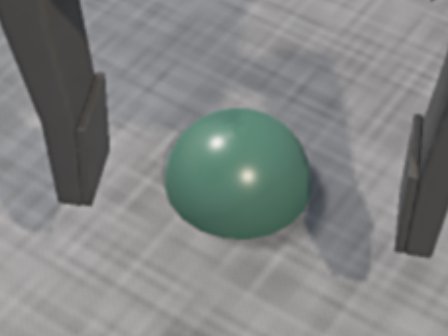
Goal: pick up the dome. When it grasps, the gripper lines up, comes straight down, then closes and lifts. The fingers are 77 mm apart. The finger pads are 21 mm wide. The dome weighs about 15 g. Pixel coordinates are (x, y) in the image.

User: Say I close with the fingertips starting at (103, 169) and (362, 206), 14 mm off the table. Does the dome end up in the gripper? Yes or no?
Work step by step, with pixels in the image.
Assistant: Way in: clear.
The fingers overlap it by 8 mm from their tips.
They meet a corner or a slope.
That's too steep for friction to hold.
Answer: No
